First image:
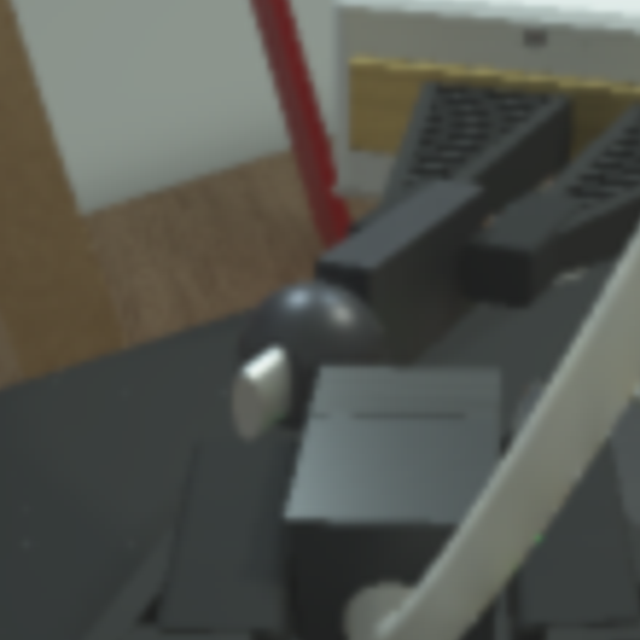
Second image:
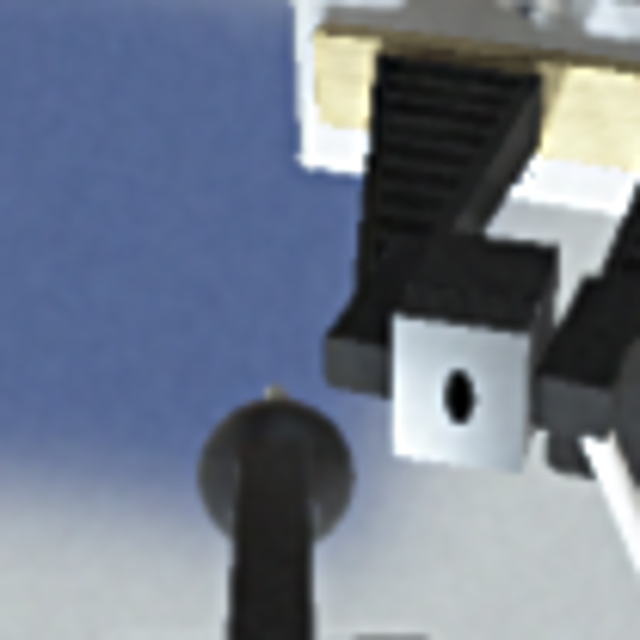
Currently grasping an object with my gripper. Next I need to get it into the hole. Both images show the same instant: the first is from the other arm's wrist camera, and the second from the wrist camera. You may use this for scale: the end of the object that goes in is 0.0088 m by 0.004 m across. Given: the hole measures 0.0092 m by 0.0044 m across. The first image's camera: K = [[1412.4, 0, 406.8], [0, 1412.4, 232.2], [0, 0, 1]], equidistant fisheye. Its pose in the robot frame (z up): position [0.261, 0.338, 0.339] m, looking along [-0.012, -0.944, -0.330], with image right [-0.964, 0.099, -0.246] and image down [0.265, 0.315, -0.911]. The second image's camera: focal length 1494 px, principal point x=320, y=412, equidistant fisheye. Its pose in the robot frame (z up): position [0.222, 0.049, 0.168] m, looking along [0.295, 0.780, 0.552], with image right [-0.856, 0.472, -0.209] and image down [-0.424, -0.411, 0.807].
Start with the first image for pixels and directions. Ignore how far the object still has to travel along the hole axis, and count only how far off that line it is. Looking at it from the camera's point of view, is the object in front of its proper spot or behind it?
behind
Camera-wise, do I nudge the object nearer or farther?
nearer
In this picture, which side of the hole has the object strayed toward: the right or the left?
It has strayed toward the left.
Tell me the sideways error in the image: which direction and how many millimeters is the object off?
Left, 19 mm
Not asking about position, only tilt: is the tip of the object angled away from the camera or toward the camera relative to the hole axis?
toward
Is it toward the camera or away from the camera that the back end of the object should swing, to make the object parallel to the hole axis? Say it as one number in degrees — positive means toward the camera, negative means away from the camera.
5.2
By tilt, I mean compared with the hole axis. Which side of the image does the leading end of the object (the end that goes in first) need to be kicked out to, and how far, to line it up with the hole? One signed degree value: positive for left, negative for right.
-20.7°
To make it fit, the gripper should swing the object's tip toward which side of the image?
Right
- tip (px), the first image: x=246, y=406
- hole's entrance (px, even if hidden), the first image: x=413, y=459
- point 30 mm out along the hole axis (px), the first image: x=431, y=309
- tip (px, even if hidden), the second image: x=277, y=414
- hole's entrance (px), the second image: x=459, y=397
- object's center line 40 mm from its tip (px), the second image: x=275, y=592
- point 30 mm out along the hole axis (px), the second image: x=398, y=545
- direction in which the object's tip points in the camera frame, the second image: [-0.02, -0.45, 0.89]
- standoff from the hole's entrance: 14 mm
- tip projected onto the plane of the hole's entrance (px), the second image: x=311, y=352
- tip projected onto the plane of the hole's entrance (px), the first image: x=223, y=482
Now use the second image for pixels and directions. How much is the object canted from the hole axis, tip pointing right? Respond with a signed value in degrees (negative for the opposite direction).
-13.9
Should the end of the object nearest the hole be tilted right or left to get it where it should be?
right
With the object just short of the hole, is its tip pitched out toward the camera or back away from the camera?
Back away from the camera
